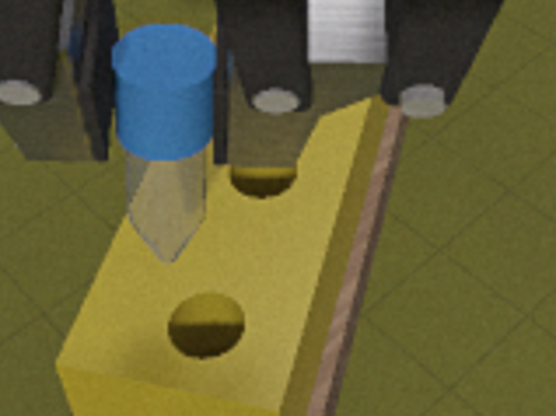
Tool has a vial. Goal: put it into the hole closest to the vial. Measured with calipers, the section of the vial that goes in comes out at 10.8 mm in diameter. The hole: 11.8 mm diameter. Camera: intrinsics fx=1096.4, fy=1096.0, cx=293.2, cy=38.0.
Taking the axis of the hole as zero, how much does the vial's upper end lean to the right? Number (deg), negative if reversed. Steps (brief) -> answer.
Bottom at (167, 256)
30 mm back along its center line: (165, 101)
If it were straight, that would be at (137, 109)
The difference has a component of 28.9 px to the right
At about 7.98 px/mm, that's 28.9 / 7.98 = 3.6 mm
Its upper end leans asin(3.6 / 30) = 7° that way, so its bottom points to the left
Answer: +7

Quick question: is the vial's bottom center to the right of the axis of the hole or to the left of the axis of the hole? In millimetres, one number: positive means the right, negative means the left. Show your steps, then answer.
Bottom at (167, 256), hole at (206, 324)
Gap along the axis ≈ 13.6 mm
Pushed straight in, it lands at (179, 311)
Its miss has a component of 24.4 px to the left
Scale that way ≈ 6.68 px/mm
Offset = 24.4 / 6.68 = 3.7 mm
Answer: -3.7

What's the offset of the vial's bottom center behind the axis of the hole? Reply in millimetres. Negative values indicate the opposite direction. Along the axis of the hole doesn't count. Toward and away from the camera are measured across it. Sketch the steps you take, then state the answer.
Bottom at (167, 256), hole at (206, 324)
Gap along the axis ≈ 13.6 mm
Pushed straight in, it lands at (179, 311)
Its miss has a component of 18.8 px away from the viewer
Scale that way ≈ 5.54 px/mm
Offset = 18.8 / 5.54 = 3.4 mm
Answer: +3.4

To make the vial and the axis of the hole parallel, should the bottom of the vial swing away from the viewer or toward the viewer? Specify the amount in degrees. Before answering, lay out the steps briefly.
If it were straight, the vial would be seen about 39° from end-on
It's seen about 40° from end-on
Its upper end leans 40 - 39 = 1° away from the viewer, so its bottom points toward the viewer
Answer: 1 deg away
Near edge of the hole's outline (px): (213, 358)
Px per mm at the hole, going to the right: 6.7
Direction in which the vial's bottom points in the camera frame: [-0.06, 0.78, 0.62]
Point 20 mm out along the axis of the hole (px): (191, 241)
